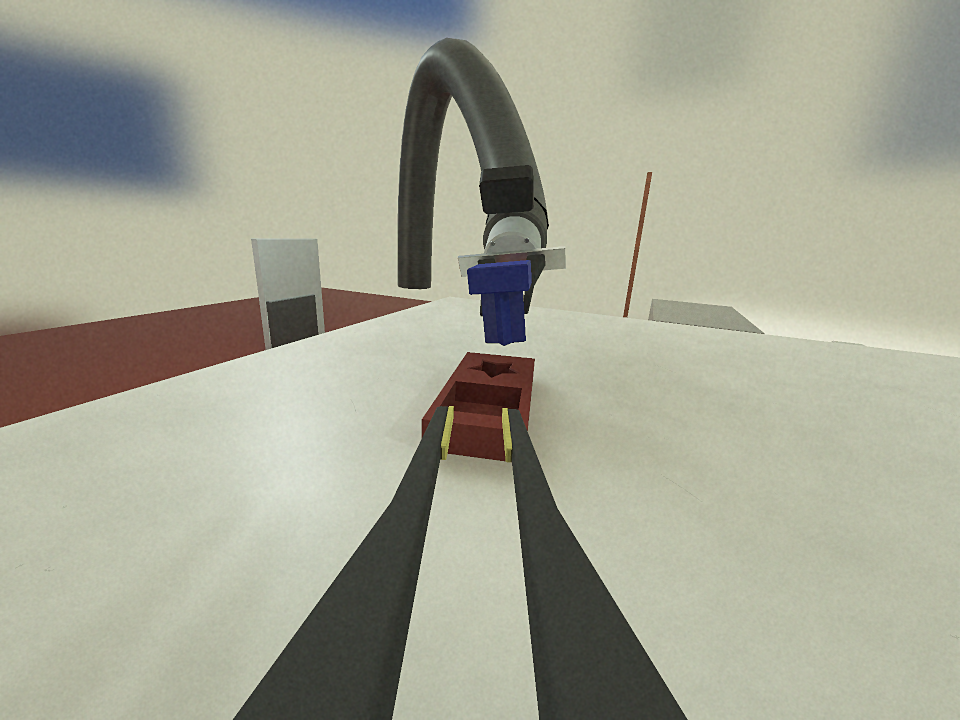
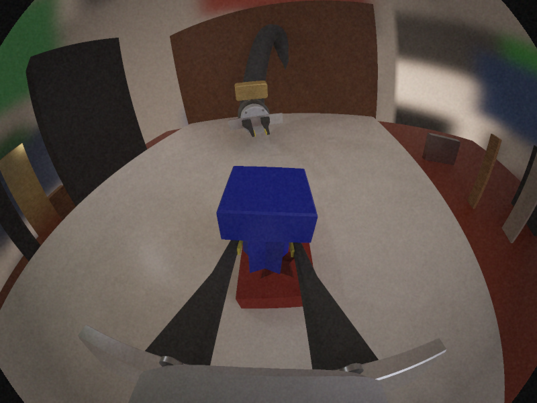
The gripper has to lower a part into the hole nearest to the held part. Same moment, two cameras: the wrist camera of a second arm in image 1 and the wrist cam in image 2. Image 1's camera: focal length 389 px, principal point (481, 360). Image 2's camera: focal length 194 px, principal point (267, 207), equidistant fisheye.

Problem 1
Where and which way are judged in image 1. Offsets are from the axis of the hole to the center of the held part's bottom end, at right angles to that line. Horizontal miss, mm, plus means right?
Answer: 8 mm
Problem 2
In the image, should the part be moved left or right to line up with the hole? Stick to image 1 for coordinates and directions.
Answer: Left
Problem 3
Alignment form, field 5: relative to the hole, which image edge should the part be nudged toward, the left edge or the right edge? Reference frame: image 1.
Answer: Left edge
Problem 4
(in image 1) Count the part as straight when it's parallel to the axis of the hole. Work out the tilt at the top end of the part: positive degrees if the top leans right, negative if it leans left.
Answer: -8°
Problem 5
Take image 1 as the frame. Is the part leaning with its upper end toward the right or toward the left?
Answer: Its upper end is leaning toward the left.
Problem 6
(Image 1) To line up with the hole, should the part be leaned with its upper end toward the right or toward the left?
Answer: Its upper end should be leaned toward the right.
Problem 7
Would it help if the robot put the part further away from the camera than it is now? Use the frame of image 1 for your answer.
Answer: No
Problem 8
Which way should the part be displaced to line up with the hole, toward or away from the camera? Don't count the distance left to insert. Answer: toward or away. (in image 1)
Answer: toward
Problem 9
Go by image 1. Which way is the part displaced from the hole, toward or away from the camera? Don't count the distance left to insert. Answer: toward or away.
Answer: away
